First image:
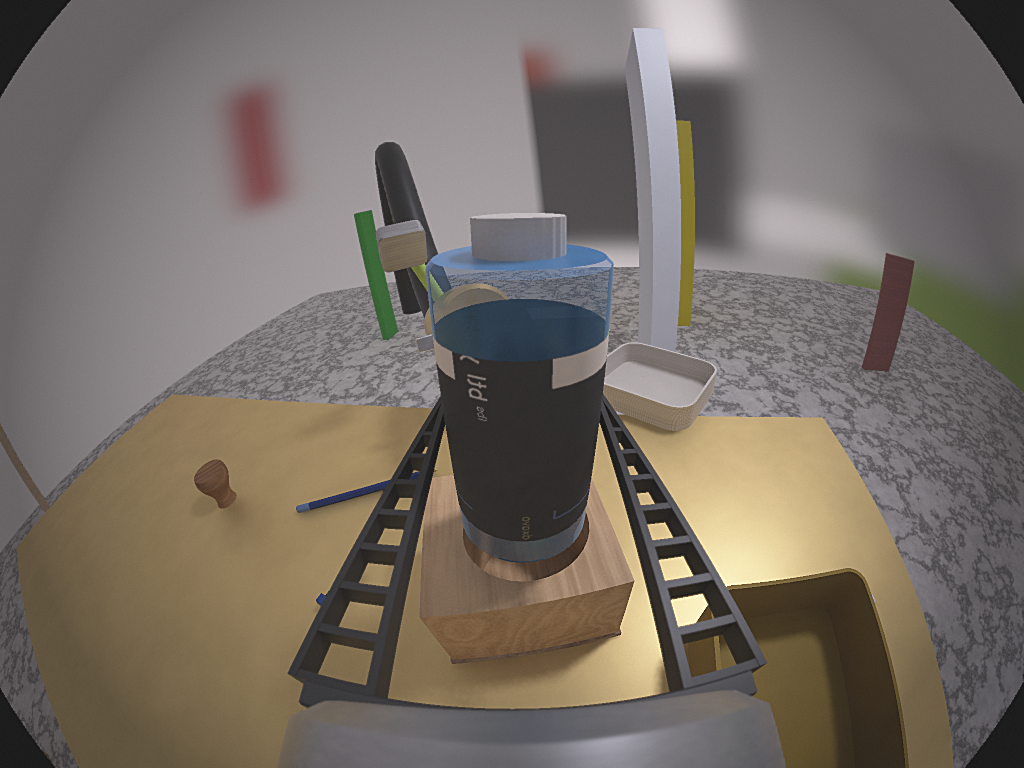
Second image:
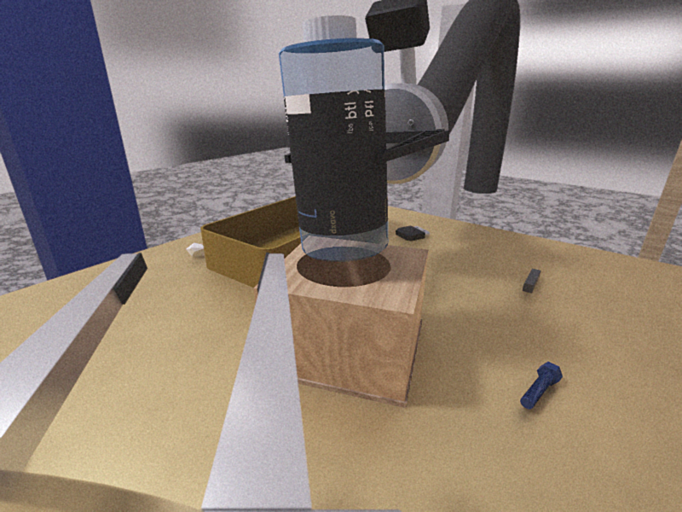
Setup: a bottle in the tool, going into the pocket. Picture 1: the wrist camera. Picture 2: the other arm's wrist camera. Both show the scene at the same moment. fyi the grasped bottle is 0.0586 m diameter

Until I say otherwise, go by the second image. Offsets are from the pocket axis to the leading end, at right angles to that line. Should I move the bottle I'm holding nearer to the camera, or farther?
I should move it nearer.

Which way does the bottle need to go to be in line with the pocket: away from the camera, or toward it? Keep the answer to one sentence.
It needs to go toward the camera.

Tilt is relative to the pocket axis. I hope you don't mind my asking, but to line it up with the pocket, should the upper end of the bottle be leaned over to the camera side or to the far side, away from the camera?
Camera side

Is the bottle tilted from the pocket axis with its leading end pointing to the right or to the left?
Right
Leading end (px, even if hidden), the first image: (523, 514)
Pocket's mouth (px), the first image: (525, 526)
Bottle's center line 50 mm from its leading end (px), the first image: (522, 431)
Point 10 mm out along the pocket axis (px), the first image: (523, 514)
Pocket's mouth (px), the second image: (343, 264)
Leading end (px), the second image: (345, 246)
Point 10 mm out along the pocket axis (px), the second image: (343, 251)
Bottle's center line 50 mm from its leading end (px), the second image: (339, 171)
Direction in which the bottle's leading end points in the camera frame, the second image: [0.07, 0.92, 0.39]
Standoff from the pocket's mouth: 12.8 mm
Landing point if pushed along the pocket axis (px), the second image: (344, 263)
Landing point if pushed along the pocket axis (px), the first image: (525, 530)

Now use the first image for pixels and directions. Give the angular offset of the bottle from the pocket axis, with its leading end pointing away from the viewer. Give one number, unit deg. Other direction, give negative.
0.4
